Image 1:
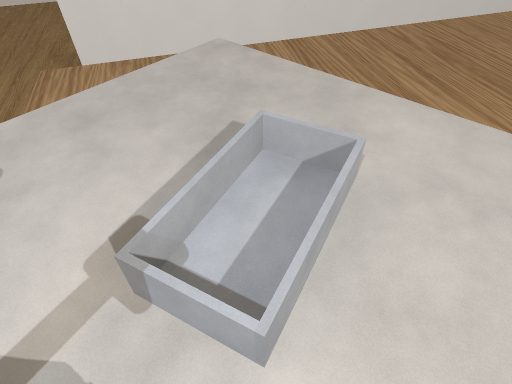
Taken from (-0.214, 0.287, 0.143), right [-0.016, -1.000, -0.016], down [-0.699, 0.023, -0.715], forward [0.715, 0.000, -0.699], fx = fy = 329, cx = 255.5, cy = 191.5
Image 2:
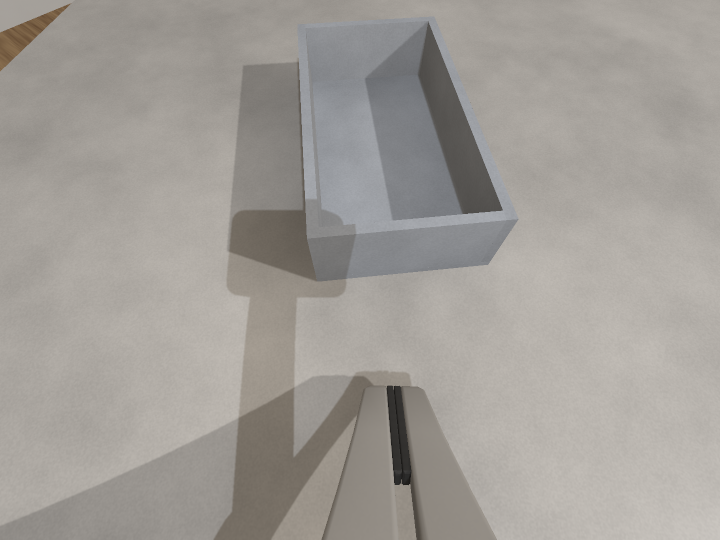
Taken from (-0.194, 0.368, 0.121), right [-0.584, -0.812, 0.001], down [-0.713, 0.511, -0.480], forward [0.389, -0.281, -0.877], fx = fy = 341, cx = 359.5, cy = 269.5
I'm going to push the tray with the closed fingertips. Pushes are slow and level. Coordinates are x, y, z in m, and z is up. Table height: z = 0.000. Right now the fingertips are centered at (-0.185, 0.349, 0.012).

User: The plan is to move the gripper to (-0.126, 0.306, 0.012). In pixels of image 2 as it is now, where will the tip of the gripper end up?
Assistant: (386, 204)

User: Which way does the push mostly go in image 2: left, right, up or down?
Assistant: up

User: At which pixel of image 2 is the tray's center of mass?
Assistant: (382, 140)

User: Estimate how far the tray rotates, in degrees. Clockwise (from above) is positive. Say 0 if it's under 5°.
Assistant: 0

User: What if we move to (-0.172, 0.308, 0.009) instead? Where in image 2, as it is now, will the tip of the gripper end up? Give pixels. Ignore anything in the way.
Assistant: (457, 291)

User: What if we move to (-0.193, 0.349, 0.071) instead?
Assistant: (460, 365)

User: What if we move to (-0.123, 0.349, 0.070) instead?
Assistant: (245, 114)
